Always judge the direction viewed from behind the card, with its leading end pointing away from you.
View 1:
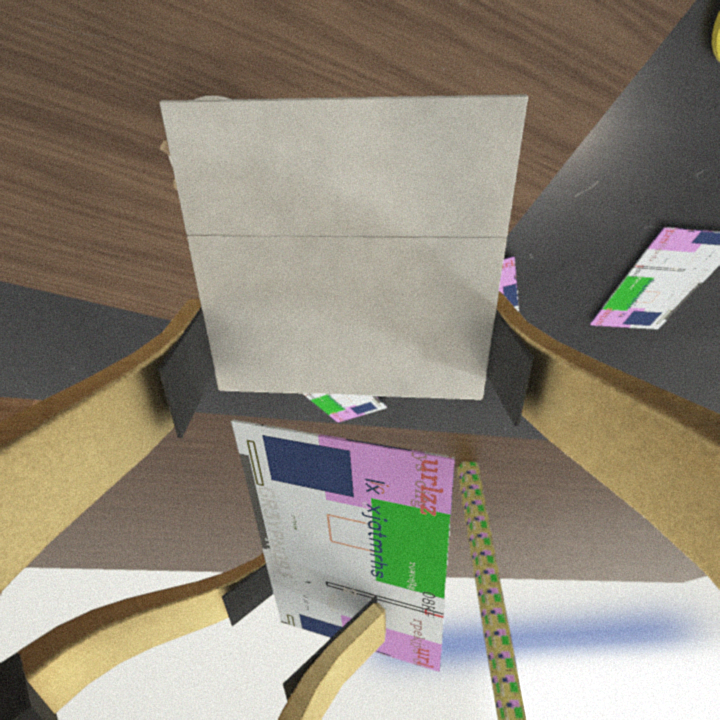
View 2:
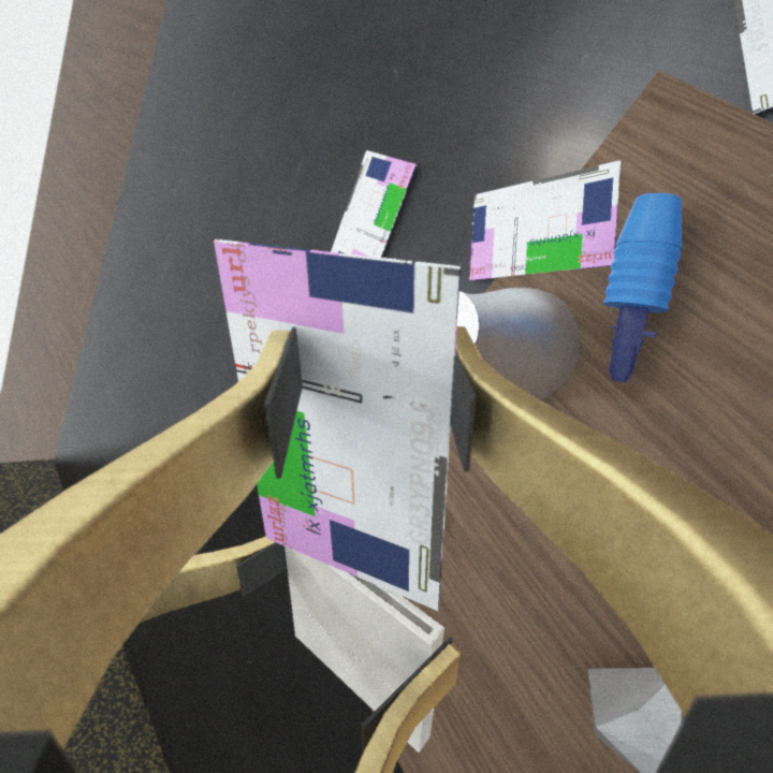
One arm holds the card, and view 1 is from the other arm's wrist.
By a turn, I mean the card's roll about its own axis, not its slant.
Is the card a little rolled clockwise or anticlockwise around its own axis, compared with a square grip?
Clockwise
